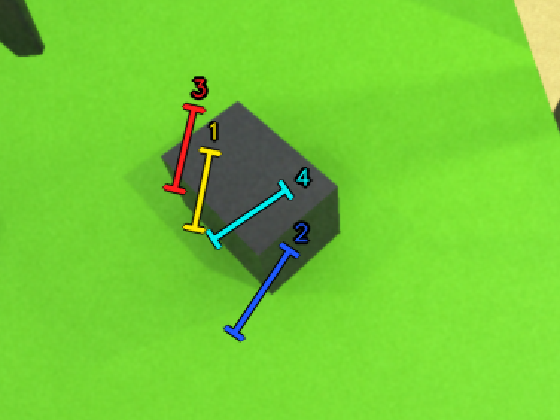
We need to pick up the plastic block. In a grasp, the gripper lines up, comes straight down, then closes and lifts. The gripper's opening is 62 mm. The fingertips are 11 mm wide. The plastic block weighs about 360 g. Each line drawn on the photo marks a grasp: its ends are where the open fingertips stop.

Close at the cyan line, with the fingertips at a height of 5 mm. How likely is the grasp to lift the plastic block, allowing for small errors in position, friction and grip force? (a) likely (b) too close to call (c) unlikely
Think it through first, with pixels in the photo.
Open fingertips: (213, 239) and (285, 189)
Way in: a finger hits the plastic block at (282, 146).
Answer: c
